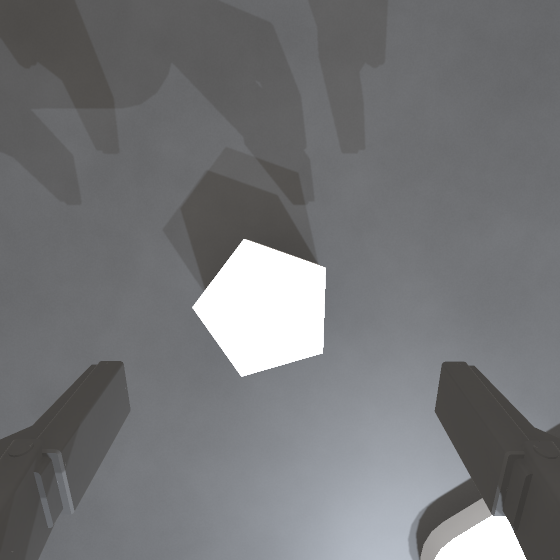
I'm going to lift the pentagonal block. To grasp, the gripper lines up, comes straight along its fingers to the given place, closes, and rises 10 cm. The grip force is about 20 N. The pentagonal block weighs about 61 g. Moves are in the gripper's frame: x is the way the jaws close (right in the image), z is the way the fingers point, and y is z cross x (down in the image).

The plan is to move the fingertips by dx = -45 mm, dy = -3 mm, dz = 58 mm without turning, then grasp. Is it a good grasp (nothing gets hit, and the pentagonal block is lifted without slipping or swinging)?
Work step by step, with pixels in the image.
Open fingertips: (73, 303) and (288, 304)
Their height above the table: 19 mm
Way in: a finger hits the pentagonal block at (304, 339).
Answer: No
